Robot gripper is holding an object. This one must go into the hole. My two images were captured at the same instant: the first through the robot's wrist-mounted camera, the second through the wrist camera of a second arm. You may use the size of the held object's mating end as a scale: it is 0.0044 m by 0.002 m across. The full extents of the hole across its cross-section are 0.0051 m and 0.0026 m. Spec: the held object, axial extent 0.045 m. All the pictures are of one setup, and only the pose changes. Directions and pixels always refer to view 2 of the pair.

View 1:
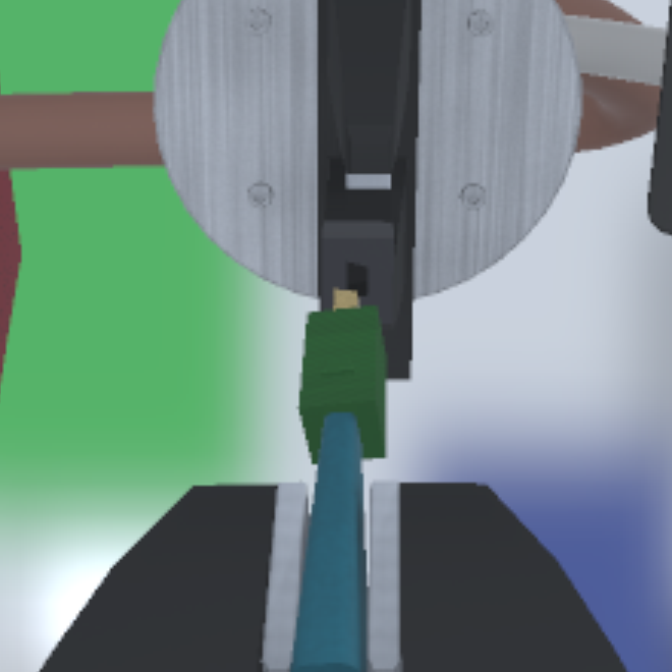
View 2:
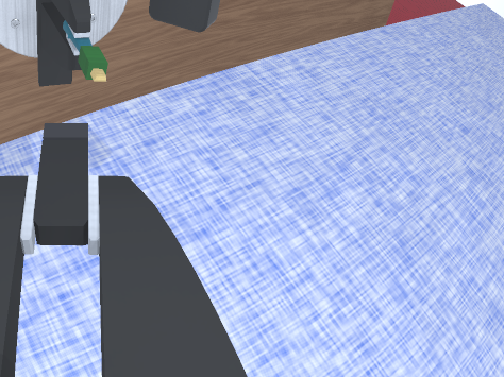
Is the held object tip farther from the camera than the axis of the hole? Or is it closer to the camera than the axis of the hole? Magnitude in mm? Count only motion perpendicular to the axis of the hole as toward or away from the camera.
1 mm farther

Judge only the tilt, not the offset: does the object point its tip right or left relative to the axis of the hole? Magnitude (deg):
12.9° right

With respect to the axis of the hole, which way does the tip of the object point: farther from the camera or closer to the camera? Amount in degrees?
1.1° closer

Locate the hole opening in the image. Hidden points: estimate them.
[66, 135]

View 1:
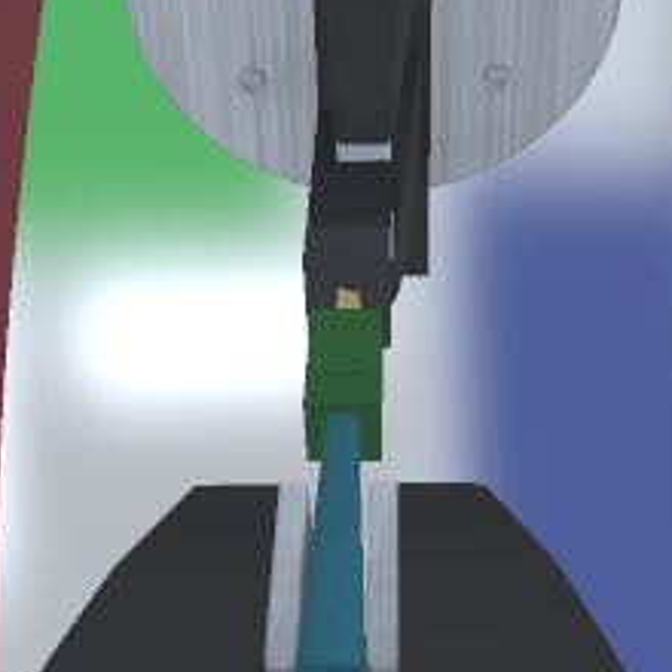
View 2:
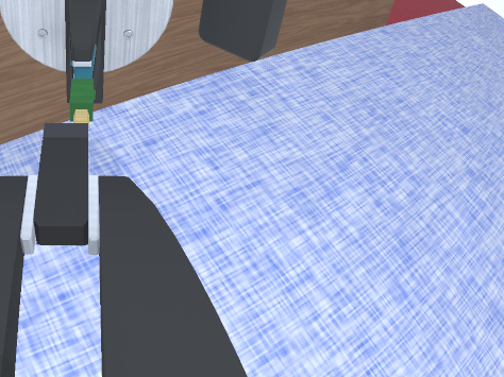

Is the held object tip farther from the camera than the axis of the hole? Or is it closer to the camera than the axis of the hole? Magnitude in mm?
1 mm closer

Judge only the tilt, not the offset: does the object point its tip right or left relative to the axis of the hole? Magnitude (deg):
0.6° left

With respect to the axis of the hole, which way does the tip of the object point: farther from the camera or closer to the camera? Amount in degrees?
0.2° closer

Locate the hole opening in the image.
[66, 135]

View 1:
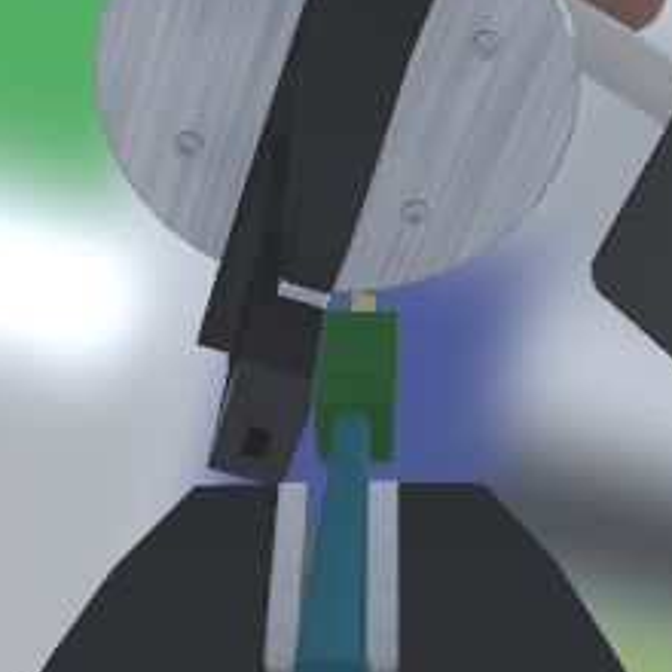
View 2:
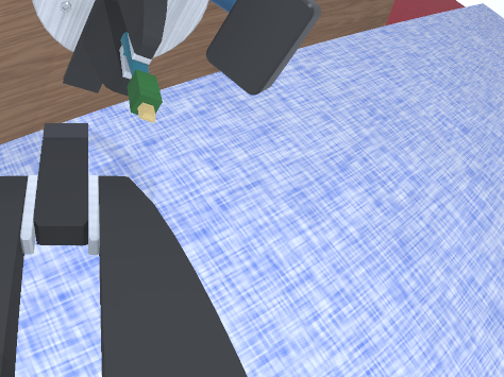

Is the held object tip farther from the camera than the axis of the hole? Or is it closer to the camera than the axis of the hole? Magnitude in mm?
4 mm closer

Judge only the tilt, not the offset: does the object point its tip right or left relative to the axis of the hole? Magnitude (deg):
0.0°

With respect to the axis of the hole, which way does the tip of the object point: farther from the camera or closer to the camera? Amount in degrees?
0.1° farther

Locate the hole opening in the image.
[66, 135]

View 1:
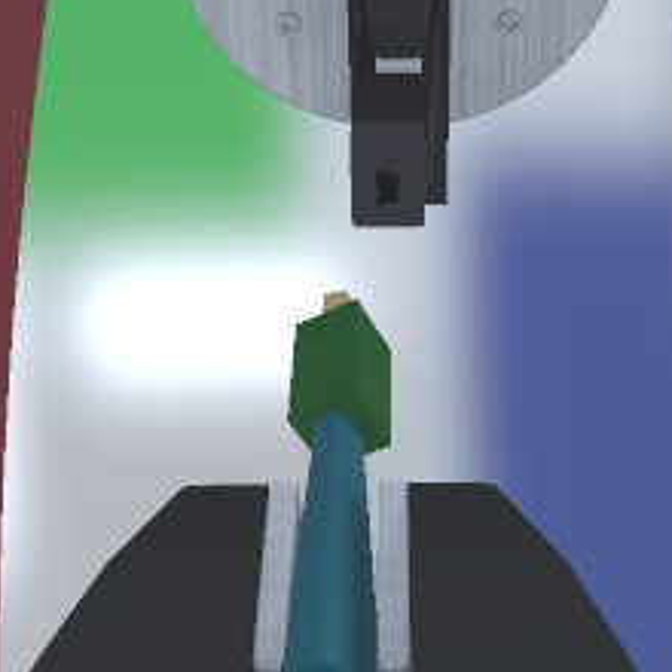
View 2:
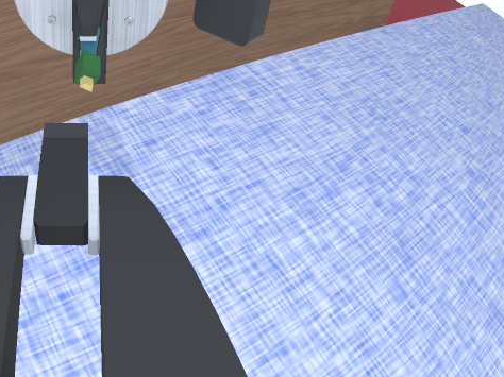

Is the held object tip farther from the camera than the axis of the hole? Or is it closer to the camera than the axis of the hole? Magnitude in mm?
4 mm farther

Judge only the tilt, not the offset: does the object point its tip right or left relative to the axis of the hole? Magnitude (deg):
1.1° left

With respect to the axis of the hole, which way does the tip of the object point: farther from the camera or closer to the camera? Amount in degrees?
0.7° farther

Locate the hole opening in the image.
[66, 135]

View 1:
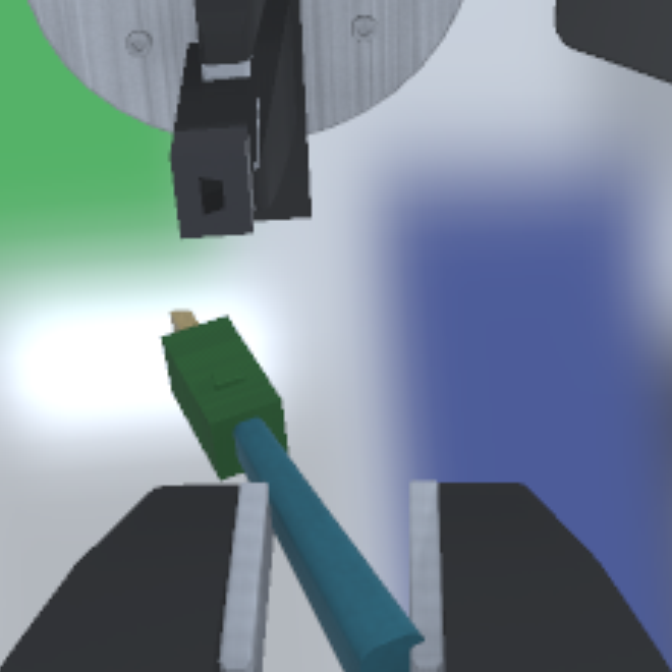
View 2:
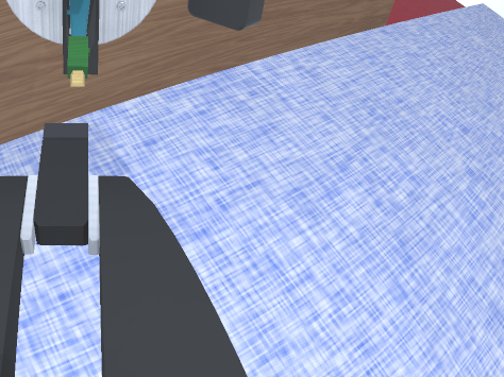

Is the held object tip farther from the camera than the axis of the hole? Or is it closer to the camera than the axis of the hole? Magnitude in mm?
1 mm farther

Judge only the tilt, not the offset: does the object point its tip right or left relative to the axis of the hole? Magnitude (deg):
1.1° right

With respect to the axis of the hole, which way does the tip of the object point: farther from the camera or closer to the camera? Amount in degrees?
21.5° farther

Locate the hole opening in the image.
[66, 135]
